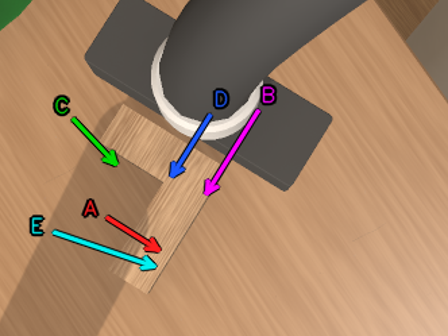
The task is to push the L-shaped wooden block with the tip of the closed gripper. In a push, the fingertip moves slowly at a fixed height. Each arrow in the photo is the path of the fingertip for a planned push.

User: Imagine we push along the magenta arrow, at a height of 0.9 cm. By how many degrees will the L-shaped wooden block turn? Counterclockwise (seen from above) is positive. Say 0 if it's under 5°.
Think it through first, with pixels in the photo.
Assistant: The push goes from [258, 111] to [206, 192].
In the photo, it goes mostly down.
The center of mass is at [160, 193].
The push's line passes right of the center of mass.
Pushing down, right of the center of mass, turns it clockwise.
Answer: -18
